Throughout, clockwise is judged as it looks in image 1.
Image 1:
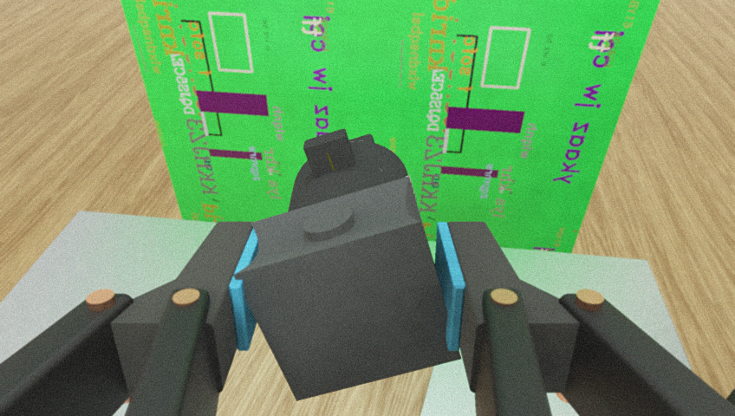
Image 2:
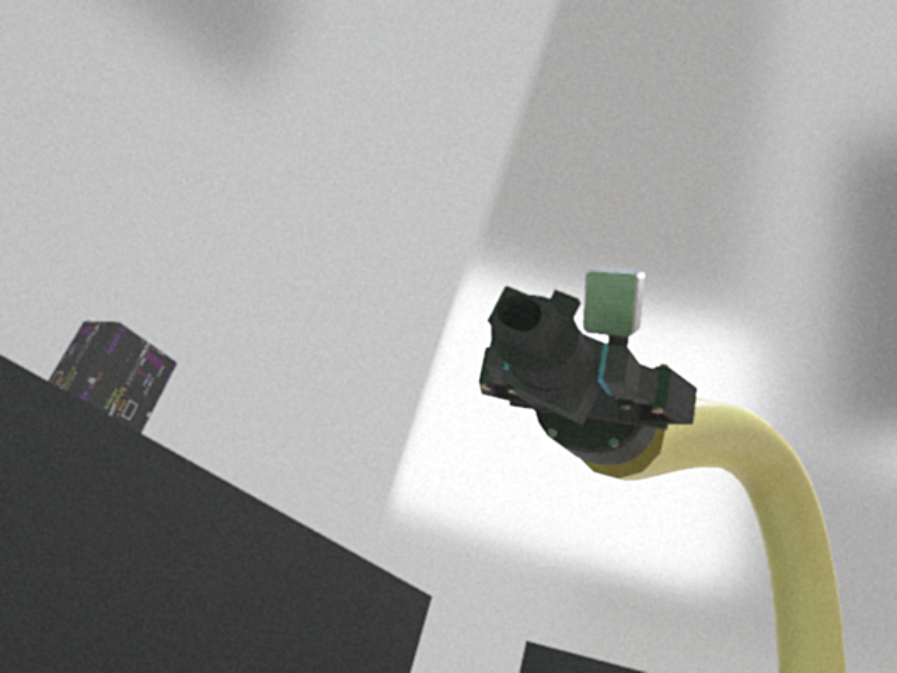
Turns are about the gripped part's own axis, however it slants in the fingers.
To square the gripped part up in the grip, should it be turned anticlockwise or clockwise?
Clockwise
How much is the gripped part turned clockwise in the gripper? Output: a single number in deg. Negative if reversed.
-17
